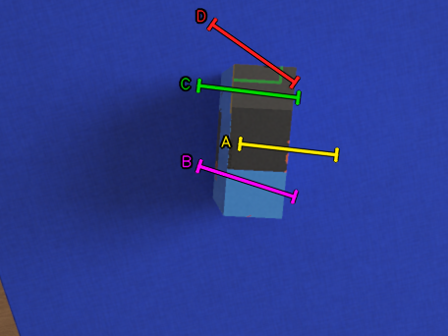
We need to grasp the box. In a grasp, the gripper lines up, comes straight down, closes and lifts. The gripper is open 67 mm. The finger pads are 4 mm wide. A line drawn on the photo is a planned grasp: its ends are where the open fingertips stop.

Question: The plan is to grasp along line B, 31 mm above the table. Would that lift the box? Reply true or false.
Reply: true
